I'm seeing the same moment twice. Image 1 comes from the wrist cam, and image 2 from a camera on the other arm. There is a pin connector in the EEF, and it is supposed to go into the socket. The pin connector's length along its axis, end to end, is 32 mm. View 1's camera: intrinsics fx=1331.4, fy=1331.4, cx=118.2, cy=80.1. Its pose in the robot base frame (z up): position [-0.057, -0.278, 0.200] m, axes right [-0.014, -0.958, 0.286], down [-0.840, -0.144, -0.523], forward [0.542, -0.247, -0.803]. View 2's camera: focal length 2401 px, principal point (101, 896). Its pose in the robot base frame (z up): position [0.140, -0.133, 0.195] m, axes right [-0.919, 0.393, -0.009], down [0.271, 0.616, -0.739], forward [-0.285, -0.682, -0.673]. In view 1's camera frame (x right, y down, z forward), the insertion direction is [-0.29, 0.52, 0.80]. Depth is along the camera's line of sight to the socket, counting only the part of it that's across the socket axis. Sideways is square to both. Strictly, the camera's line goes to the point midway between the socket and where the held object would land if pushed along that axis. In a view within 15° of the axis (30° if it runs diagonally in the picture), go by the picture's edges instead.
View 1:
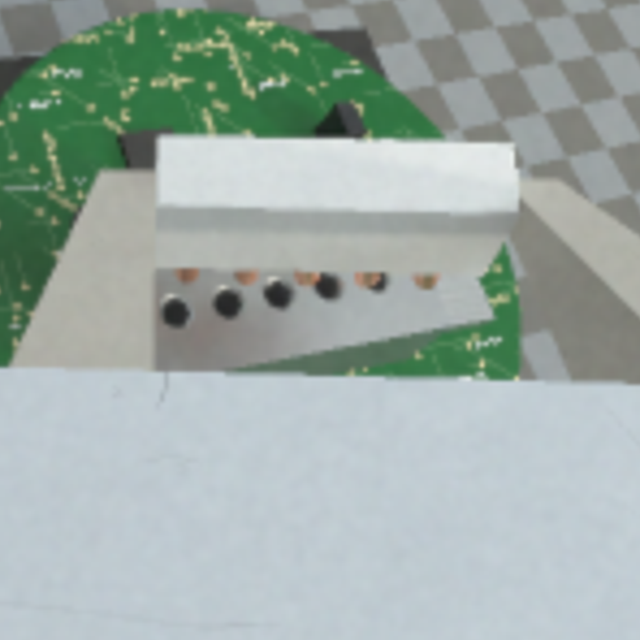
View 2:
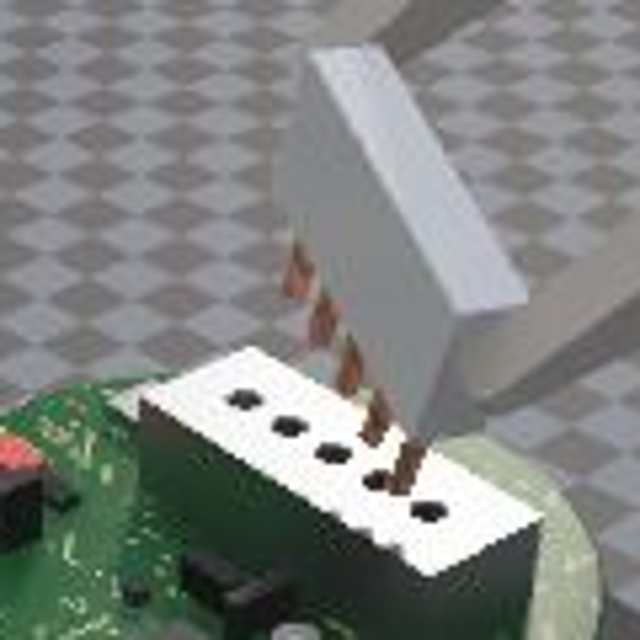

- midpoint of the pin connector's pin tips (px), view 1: (305, 275)
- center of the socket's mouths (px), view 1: (279, 293)
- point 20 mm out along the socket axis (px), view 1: (339, 232)
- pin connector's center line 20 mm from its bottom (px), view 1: (323, 215)
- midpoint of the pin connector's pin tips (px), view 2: (344, 387)
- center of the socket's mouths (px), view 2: (334, 453)
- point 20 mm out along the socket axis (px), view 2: (344, 301)
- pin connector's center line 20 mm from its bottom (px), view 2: (389, 258)
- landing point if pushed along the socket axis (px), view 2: (340, 450)
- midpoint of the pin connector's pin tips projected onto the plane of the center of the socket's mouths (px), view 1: (281, 300)
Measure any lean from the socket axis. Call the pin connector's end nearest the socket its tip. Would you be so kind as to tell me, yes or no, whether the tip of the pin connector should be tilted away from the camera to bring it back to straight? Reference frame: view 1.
No
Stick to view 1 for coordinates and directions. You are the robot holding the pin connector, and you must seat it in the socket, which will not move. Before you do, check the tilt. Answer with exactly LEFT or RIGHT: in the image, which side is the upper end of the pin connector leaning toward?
LEFT
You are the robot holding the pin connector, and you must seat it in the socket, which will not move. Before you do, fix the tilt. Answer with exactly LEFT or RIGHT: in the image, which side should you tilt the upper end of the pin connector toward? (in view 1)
RIGHT
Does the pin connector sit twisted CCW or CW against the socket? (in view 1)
It sits twisted 18° CW.
